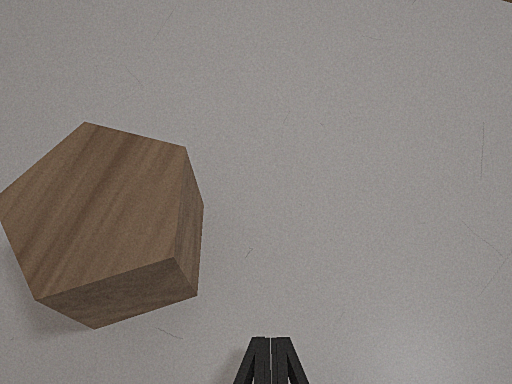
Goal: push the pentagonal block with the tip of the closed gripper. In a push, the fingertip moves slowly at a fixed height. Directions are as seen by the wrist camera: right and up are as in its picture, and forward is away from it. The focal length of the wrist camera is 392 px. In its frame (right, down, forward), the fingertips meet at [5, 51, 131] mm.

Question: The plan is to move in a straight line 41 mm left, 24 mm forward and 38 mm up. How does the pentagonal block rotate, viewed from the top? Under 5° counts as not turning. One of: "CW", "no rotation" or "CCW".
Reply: CCW

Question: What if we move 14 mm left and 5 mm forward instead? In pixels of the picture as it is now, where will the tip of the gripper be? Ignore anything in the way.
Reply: [230, 340]

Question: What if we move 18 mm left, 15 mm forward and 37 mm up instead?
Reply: [219, 230]
